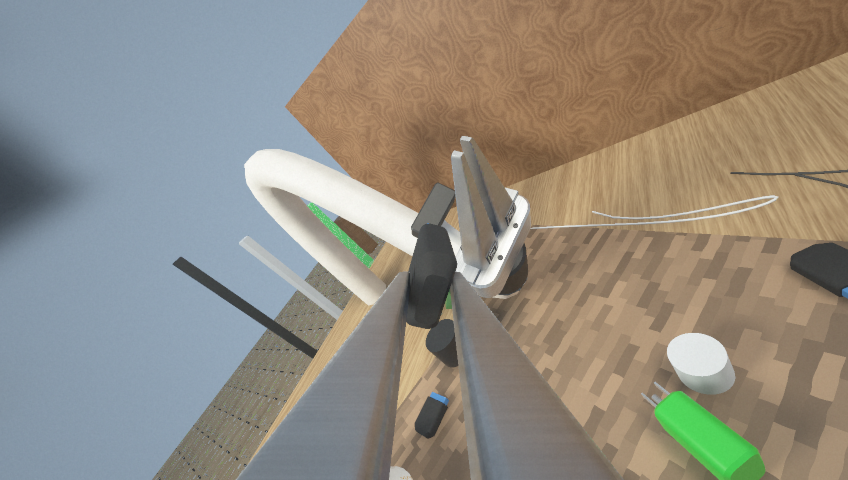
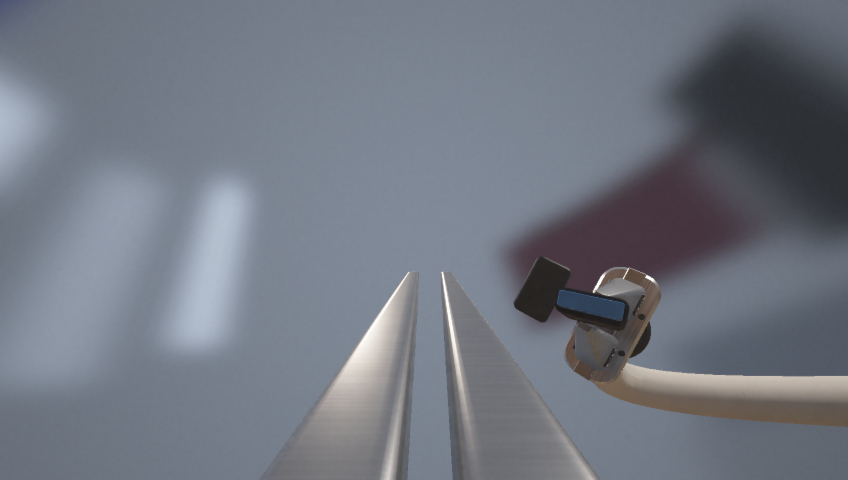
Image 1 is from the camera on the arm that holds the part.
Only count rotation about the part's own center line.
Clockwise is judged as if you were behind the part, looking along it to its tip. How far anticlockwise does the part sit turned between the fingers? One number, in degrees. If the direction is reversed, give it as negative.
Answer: -16
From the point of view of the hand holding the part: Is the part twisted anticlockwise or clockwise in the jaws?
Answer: Clockwise
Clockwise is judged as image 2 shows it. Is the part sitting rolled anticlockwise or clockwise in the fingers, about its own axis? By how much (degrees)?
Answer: Anticlockwise, 16°
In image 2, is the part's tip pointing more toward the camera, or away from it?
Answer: Toward
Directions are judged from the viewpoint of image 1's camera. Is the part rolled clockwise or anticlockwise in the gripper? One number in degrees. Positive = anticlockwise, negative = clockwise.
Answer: -16
